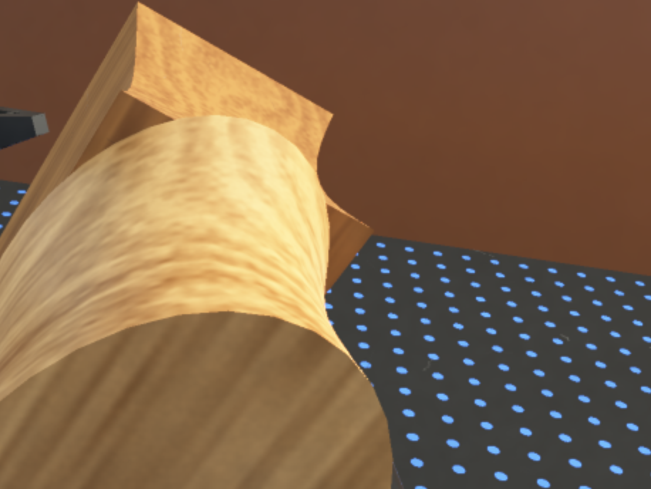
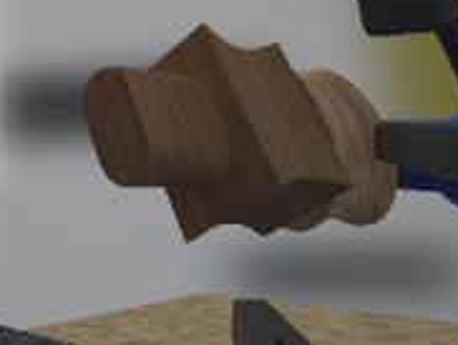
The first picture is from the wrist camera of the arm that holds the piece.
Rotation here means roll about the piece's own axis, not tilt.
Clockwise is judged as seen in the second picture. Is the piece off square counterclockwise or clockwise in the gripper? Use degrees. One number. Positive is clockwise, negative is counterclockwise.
-31
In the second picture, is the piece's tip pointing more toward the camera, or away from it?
Toward
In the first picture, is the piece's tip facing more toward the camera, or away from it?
Away
